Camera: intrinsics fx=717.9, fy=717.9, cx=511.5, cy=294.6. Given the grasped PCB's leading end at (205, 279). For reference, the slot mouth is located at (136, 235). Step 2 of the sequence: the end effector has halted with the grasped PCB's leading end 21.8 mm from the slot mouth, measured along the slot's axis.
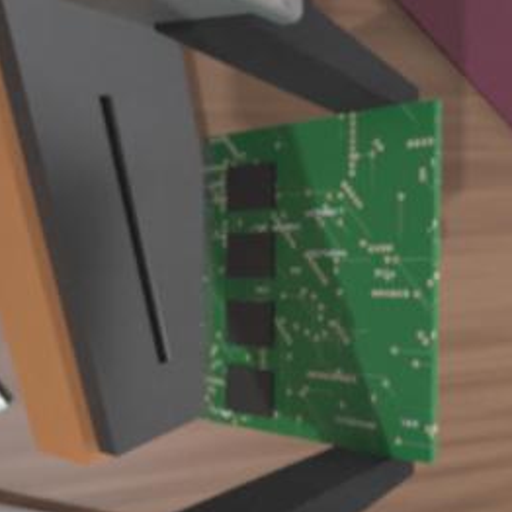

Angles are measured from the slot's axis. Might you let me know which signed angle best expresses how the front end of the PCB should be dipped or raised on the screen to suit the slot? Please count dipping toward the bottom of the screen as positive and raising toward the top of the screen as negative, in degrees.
-2°

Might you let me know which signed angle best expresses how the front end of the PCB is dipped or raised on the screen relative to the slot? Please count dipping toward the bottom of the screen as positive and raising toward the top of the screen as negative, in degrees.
+2°

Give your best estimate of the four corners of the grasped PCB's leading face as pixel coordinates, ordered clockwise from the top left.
(203, 142), (209, 143), (207, 413), (201, 414)

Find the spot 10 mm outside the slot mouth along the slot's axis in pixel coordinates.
(163, 236)

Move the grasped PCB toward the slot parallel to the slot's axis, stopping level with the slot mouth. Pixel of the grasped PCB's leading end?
(145, 274)

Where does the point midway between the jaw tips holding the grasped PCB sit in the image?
(381, 281)

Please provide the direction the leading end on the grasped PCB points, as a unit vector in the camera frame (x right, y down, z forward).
[-0.83, -0.02, 0.55]

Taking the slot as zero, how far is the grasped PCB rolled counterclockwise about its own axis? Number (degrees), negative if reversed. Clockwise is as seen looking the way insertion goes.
-15

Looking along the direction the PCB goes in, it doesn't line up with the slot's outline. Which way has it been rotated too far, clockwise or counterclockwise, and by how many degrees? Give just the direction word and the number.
clockwise 15

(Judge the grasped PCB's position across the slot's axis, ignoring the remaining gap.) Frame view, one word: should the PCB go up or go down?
up

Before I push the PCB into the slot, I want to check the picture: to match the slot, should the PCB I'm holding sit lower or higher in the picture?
higher

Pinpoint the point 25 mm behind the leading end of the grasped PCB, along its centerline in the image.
(279, 280)

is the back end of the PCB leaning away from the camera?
no

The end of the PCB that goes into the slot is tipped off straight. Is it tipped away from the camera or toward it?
away

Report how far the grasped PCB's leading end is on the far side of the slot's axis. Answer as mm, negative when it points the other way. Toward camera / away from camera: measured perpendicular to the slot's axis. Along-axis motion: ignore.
+2.6

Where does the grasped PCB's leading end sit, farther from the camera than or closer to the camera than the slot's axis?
farther

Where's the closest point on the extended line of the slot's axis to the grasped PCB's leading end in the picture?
(196, 238)
